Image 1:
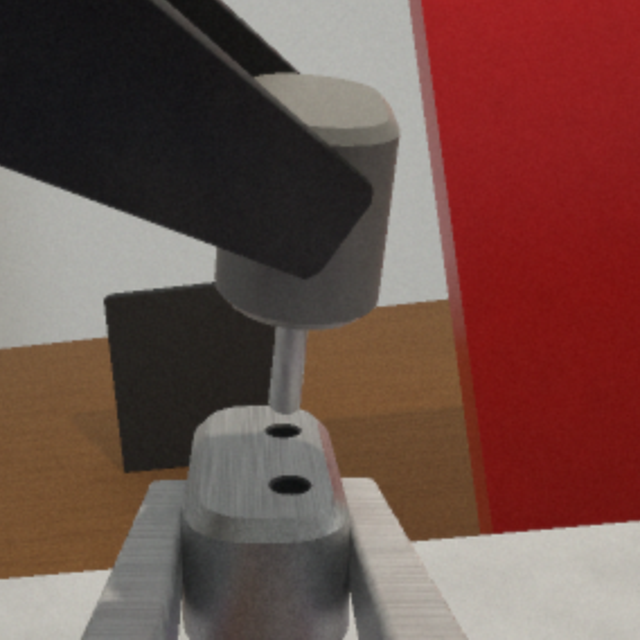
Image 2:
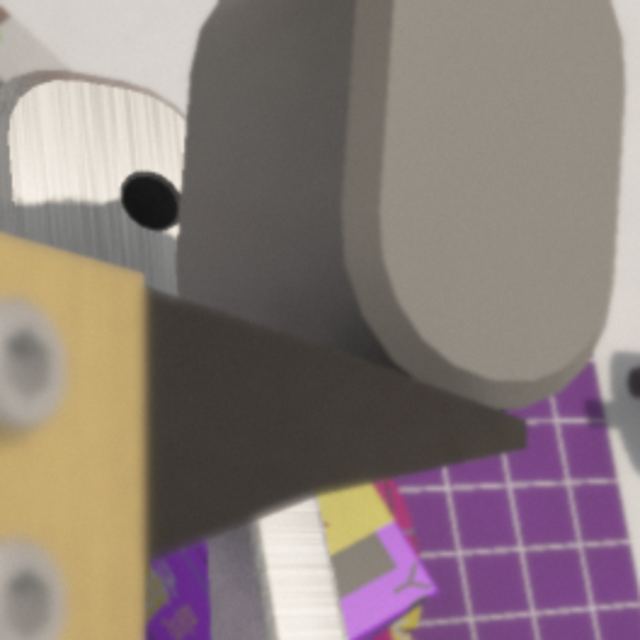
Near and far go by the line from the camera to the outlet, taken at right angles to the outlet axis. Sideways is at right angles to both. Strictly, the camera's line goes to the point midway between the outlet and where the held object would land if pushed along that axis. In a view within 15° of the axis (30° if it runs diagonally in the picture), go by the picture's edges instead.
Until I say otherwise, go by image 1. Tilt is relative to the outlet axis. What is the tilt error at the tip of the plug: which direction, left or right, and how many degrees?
Left, 6°
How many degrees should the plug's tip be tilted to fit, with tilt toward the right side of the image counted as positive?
6°
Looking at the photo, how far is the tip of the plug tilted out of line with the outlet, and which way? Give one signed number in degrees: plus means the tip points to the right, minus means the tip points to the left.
-6°
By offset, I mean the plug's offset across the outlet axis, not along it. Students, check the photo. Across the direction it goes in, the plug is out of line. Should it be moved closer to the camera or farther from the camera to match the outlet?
Closer
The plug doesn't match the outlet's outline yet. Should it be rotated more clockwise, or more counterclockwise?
It should be rotated more counterclockwise.
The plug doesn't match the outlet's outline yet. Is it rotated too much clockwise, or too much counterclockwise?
It's rotated too much clockwise.
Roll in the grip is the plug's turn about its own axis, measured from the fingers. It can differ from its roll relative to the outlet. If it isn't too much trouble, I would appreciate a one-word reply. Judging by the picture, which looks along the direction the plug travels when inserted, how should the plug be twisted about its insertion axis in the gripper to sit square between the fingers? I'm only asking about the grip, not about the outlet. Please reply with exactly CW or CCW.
CCW
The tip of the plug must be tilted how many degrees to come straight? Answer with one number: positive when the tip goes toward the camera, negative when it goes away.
+13°
